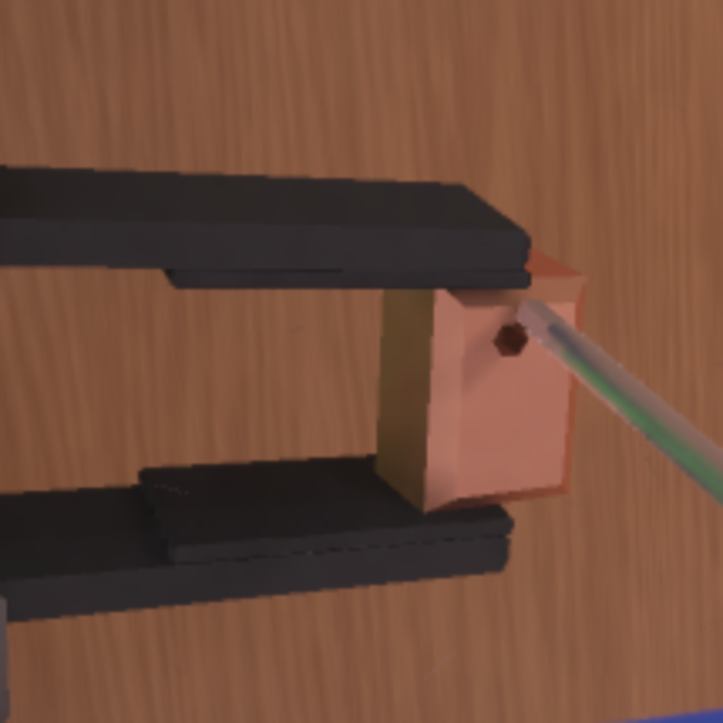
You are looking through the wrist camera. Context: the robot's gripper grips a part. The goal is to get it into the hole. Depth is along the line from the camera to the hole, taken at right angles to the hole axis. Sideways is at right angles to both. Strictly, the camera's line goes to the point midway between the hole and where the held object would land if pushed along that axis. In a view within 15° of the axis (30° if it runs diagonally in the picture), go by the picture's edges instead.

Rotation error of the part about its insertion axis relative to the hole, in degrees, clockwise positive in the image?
-11

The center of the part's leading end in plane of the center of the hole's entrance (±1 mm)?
yes

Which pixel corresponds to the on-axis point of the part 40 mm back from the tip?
(667, 430)

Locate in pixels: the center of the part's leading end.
(531, 313)

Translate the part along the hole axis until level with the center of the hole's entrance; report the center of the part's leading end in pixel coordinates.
(528, 311)

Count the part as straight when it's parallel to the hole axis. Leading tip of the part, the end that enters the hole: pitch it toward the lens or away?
Toward the lens

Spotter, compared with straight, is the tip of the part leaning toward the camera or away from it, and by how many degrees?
Away from the camera, 8°

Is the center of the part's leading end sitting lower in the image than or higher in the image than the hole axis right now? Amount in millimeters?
higher, 4 mm

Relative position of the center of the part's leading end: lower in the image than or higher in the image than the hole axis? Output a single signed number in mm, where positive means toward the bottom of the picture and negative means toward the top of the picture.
-4

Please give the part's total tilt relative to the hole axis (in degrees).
9 degrees
